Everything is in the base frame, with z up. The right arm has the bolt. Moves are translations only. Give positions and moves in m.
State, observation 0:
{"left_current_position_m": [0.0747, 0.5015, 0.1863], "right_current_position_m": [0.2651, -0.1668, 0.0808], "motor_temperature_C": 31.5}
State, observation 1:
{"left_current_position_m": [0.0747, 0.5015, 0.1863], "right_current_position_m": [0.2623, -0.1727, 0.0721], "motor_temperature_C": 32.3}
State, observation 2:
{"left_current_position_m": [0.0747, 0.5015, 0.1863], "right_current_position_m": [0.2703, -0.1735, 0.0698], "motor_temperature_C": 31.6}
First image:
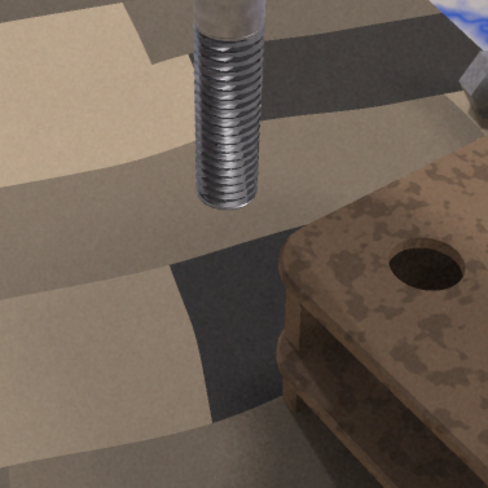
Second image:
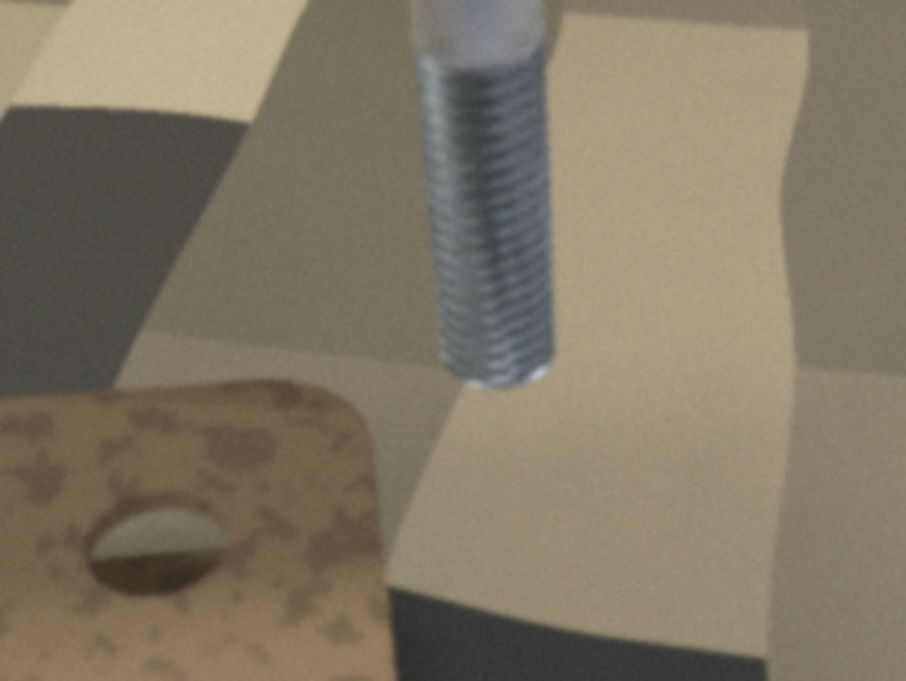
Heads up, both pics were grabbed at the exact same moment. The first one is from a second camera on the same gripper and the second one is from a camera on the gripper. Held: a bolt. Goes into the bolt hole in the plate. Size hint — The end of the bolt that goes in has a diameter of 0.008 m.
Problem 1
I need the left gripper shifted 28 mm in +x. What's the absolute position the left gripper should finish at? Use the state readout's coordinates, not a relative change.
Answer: [0.1027, 0.5015, 0.1863]
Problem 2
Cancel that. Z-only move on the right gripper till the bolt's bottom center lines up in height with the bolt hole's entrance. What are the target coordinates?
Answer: [0.2703, -0.1735, 0.0679]
